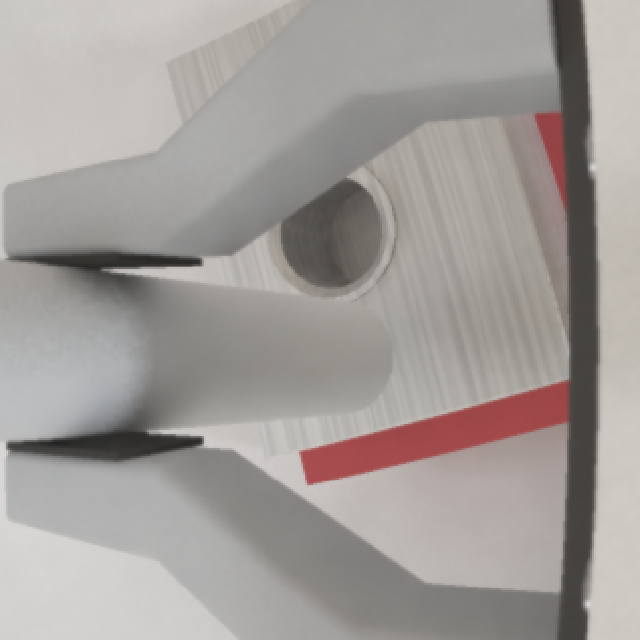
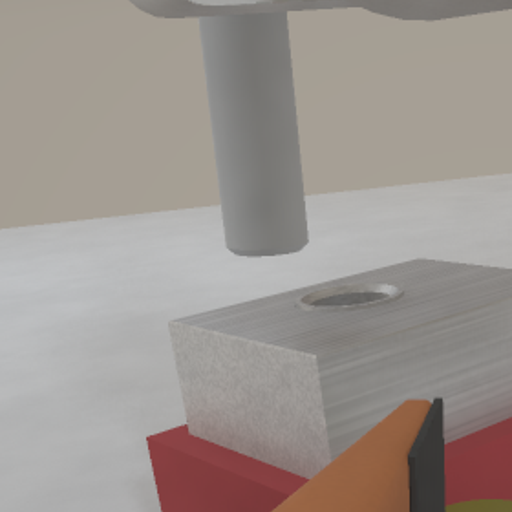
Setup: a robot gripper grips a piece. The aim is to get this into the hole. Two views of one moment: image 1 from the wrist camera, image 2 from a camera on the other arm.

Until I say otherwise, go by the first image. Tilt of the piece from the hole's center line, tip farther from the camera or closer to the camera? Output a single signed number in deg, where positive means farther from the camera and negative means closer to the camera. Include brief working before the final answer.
If it were straight, the piece would be seen about 25° from end-on
It's seen about 25° from end-on
Its back end leans 25 - 25 = 0°
Final answer: 0
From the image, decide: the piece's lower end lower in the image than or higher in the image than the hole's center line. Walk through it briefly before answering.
Tip at (345, 357), hole at (326, 231)
Gap along the axis ≈ 17.7 mm
Pushed straight in, it lands at (382, 353)
Its miss has a component of 121.0 px down in the image
Scale that way ≈ 4.97 px/mm
Offset = 121.0 / 4.97 = 24.3 mm
Final answer: Lower
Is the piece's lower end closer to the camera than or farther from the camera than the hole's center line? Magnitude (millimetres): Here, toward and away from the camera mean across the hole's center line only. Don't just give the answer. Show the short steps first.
The first image: tip at (345, 357), hole at (326, 231)
The second image: tip at (268, 251), hole at (349, 294)
Let g be the gap along the axis, d the offset away from the first image's camera, and s the offset downward in the first image
s ≈ 24.4 mm
In the first image it looks -6.8 mm out along the axis: 0.44 g + 0.89 d - 0.11 s = -6.8
In the second image it looks 13.3 mm out along the axis: 0.98 g + 0.19 d - 0.06 s = 13.3
Solving: g = 17.7 mm, d = -13.4 mm
Final answer: 13.4 mm closer
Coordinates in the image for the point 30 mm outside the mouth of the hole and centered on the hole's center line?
(254, 221)
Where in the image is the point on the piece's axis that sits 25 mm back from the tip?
(283, 356)
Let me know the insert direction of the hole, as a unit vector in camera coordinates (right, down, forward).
[0.63, 0.01, 0.77]
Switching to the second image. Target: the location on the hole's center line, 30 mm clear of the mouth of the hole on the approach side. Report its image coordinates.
(335, 186)
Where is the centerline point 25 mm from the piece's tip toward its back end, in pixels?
(257, 150)
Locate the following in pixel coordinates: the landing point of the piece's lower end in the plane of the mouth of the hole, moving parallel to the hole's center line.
(278, 318)
